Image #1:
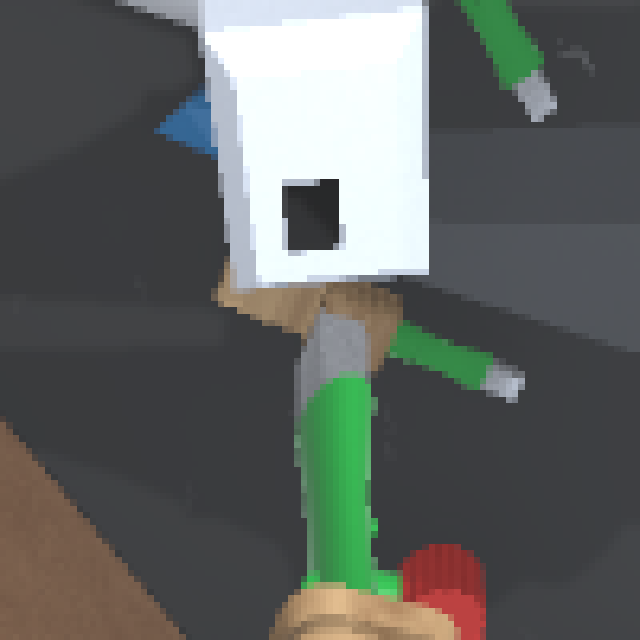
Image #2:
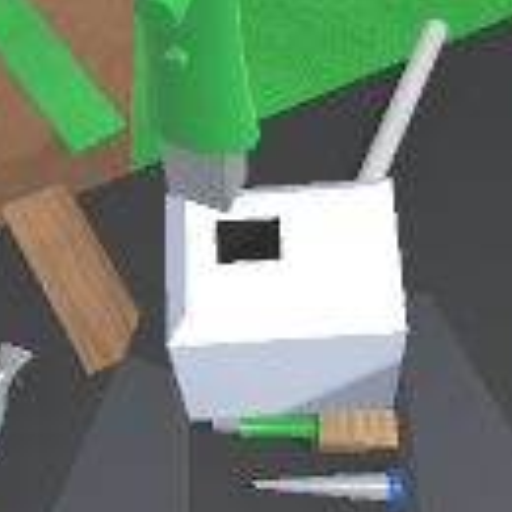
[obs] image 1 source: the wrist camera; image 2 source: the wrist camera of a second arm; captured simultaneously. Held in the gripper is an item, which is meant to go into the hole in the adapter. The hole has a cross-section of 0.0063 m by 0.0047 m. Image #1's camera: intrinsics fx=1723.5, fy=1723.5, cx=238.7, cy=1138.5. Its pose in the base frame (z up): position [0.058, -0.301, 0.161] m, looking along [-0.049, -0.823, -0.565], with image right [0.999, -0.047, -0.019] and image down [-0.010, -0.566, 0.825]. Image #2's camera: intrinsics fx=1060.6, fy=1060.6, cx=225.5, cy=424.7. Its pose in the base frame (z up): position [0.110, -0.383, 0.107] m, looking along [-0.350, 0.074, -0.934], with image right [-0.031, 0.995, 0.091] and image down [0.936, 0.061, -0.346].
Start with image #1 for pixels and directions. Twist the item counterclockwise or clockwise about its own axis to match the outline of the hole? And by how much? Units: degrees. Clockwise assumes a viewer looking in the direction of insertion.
25° counterclockwise
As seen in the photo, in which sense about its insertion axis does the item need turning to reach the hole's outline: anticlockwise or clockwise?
anticlockwise
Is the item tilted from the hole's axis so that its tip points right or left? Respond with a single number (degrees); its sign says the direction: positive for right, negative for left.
-1
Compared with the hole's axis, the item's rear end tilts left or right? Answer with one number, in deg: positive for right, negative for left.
1
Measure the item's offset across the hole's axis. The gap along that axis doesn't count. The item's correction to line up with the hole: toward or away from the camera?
Toward
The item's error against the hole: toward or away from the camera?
Away
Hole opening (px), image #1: (311, 216)
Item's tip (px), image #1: (330, 343)
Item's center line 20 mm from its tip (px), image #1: (338, 525)
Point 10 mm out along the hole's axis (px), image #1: (312, 302)
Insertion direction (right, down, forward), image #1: [0.01, -0.91, 0.42]
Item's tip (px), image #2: (208, 186)
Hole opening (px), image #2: (248, 240)
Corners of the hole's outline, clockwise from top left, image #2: (214, 221), (279, 217), (282, 259), (216, 264)
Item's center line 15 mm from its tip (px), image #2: (194, 73)
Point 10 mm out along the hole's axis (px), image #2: (241, 181)
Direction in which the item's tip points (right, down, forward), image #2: [0.05, 0.33, 0.94]
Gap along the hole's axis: 11.4 mm
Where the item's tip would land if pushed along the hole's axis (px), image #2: (219, 254)
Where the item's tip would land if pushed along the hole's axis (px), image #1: (329, 245)
